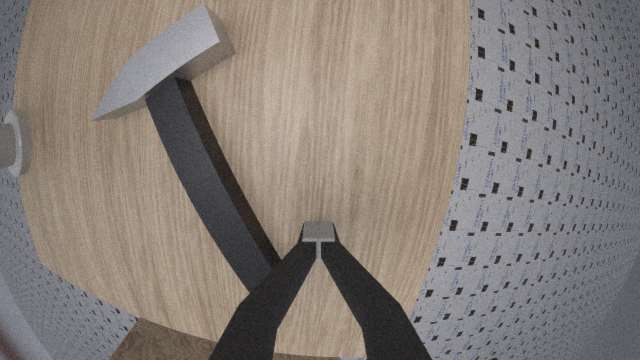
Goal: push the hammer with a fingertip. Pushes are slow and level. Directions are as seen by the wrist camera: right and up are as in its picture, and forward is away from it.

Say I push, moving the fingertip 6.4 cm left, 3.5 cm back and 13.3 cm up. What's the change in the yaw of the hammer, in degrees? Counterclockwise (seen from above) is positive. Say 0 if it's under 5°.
27

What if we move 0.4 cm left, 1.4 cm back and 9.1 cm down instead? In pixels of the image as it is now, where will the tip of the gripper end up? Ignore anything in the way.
[313, 353]

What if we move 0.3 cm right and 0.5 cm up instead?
[322, 222]

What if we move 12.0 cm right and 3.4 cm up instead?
[478, 177]

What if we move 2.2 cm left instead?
[285, 229]
